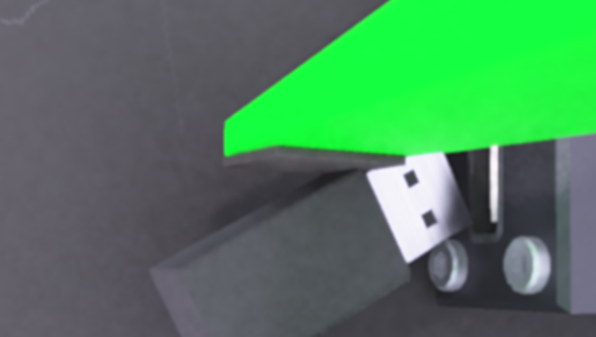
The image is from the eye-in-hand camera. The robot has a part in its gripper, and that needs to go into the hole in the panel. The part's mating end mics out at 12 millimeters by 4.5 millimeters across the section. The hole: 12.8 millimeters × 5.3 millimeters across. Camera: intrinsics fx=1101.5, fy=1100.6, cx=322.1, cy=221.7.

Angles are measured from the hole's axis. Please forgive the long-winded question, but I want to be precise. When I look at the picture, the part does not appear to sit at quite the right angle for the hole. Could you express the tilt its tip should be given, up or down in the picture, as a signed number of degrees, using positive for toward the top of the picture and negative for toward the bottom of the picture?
-28°
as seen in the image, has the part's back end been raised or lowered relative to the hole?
it's been lowered.
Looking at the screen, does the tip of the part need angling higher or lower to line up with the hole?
Lower
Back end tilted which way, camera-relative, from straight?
Toward the camera.
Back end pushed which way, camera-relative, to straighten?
Away from the camera.
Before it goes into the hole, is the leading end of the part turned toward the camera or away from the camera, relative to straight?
away
